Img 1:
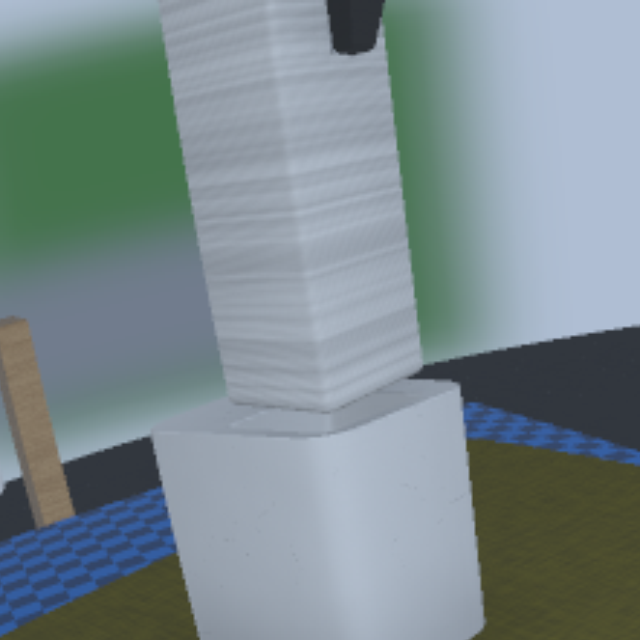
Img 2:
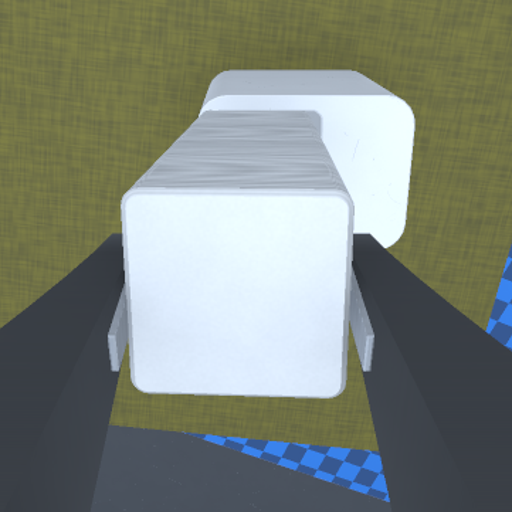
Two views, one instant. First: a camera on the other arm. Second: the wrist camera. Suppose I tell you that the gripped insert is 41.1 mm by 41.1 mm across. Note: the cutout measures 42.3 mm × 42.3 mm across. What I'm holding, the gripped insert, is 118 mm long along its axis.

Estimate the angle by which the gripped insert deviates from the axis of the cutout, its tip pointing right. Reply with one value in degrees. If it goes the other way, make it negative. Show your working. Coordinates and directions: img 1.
Tip at (326,386)
50 mm back along its center line: (299,215)
If it were straight, that would be at (301,213)
The difference has a component of 2.2 px left
At about 3.77 px/mm, that's 2.2 / 3.77 = 0.6 mm
Its back end leans asin(0.6 / 50) = 1° that way, so its tip points right
Answer: 1

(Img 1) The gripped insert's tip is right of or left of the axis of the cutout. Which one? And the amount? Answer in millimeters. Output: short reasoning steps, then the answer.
Tip at (326,386), cutout at (324,409)
Gap along the axis ≈ 7.7 mm
Pushed straight in, it lands at (330,411)
Its miss has a component of 5.2 px right
Scale that way ≈ 3.5 px/mm
Offset = 5.2 / 3.5 = 1.5 mm
Answer: 1.5 mm right

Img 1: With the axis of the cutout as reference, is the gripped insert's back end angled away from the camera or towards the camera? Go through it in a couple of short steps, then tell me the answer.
If it were straight, the gripped insert would be seen about 79° from end-on
It's seen about 74° from end-on
Its back end leans 79 - 74 = 5° towards the camera, so its tip points away from the camera
Answer: towards

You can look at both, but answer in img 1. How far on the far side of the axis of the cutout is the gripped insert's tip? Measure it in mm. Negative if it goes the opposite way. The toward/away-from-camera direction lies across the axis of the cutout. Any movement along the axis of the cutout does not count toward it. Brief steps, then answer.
Img 1: tip at (326,386), cutout at (324,409)
Img 2: tip at (255,164), cutout at (266,164)
Let g be the gap along the axis, d the offset away from img 1's camera, and s the offset to the right in img 1
s ≈ 1.5 mm
In img 1 it looks 6.5 mm out along the axis: 0.98 g + 0.21 d = 6.5
In img 2 it looks -0.8 mm out along the axis: 0.28 g + 0.77 d + 0.57 s = -0.8
Solving: g = 7.7 mm, d = -4.9 mm
Answer: -4.9
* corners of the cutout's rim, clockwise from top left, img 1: (223,427), (323,389), (427,393), (327,433)
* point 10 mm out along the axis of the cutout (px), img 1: (319,376)
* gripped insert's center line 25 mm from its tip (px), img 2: (253,179)
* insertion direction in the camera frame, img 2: [0.00, -0.31, 0.95]
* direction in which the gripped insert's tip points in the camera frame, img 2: [0.05, -0.25, 0.97]
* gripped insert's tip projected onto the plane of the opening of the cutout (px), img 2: (254,158)
